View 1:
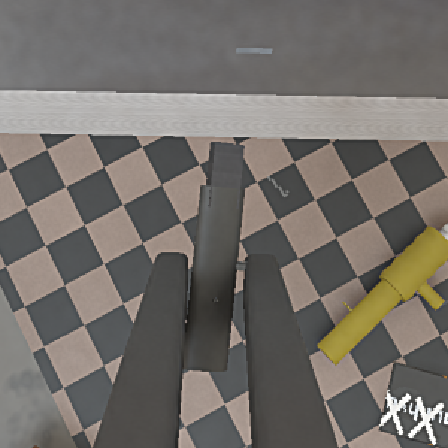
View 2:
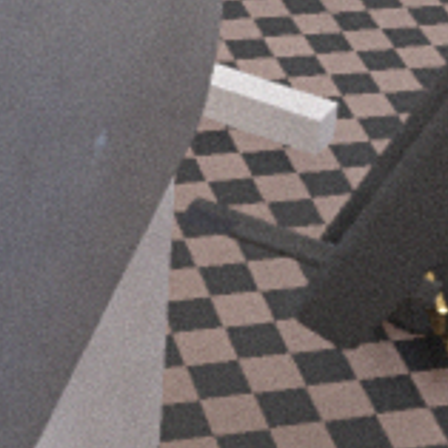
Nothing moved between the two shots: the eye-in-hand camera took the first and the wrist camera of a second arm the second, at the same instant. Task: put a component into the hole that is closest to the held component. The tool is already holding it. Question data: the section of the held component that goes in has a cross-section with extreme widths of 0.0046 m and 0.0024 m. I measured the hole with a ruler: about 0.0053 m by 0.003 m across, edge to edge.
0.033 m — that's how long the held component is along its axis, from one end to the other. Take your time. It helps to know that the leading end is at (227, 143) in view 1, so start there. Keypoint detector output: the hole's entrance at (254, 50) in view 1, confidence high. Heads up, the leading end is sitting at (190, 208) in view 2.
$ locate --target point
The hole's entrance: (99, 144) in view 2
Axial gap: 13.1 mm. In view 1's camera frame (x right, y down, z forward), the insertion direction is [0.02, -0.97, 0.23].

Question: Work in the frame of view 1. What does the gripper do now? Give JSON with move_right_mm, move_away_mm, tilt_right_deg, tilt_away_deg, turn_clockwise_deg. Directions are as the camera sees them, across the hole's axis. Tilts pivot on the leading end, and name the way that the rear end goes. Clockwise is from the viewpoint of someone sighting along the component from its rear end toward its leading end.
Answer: {"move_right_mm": 3.8, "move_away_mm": -4.6, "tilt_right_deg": 5, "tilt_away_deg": -7, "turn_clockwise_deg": -19}

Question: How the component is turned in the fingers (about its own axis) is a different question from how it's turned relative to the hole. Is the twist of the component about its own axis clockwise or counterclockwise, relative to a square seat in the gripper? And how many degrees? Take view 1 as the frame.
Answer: clockwise, 18 degrees
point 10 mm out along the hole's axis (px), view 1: (253, 117)
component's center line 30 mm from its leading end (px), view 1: (206, 348)
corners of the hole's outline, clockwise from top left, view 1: (236, 47), (272, 48), (271, 53), (235, 52)
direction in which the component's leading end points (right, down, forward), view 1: [0.10, -0.99, 0.11]
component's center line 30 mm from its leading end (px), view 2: (415, 288)
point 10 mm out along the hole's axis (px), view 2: (175, 158)
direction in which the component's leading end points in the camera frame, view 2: [-0.93, -0.33, 0.14]
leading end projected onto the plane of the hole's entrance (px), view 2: (90, 190)
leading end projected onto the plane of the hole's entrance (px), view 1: (228, 58)
